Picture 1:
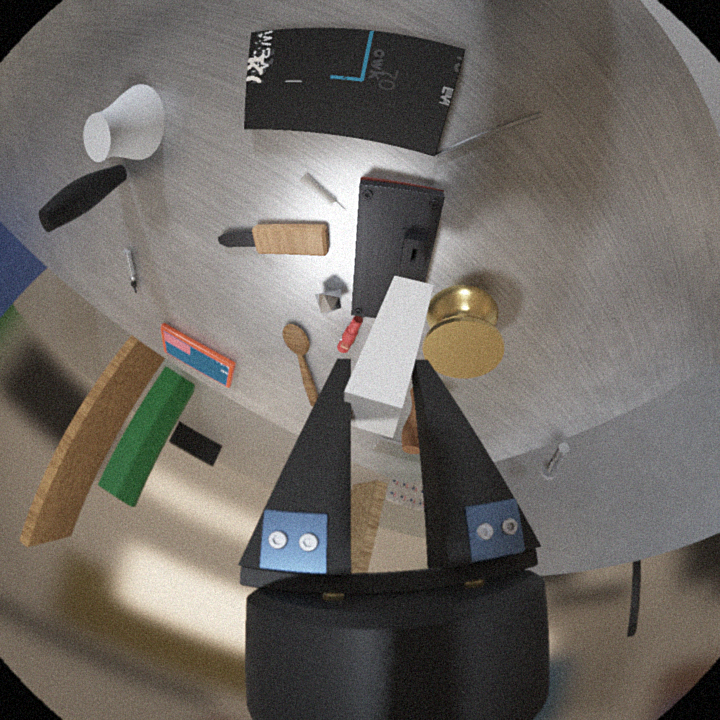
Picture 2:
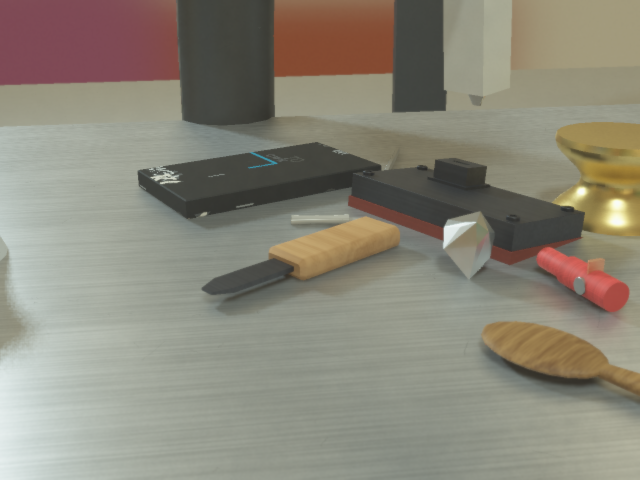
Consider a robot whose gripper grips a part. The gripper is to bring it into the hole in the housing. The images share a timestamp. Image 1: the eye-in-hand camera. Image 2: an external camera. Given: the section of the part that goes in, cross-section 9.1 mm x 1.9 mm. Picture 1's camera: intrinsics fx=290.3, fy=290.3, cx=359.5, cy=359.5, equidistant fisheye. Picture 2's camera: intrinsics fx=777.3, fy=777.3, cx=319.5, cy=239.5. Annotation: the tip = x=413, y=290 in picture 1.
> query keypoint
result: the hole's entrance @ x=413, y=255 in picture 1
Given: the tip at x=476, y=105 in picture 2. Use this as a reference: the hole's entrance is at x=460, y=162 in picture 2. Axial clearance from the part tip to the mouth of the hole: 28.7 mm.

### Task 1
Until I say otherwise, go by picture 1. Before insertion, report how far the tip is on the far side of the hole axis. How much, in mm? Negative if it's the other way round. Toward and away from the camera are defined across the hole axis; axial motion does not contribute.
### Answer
+5.0
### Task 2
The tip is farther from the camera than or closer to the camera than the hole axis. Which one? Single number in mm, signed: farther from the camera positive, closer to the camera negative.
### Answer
+5.0
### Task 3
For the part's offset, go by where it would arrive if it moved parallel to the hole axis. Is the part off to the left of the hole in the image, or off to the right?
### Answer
It's off to the left.
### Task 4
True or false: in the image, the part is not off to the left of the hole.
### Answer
False
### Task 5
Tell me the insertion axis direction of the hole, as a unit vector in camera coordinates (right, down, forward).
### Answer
[0.12, -0.76, 0.64]
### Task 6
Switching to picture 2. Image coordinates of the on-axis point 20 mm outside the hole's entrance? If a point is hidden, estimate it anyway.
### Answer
x=466, y=122
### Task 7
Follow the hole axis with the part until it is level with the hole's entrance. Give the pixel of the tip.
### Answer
x=468, y=164
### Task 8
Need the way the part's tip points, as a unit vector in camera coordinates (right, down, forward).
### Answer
[0.07, 0.91, 0.41]
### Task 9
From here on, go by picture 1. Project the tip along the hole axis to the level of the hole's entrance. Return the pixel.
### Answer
x=412, y=263
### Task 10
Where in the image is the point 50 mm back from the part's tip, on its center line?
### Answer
x=390, y=358
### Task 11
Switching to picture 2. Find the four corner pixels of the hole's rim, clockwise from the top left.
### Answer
x=451, y=160, x=455, y=160, x=470, y=164, x=466, y=165
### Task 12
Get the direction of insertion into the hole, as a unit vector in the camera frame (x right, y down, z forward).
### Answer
[-0.07, 0.95, 0.29]
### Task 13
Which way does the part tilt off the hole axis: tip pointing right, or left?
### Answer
Right
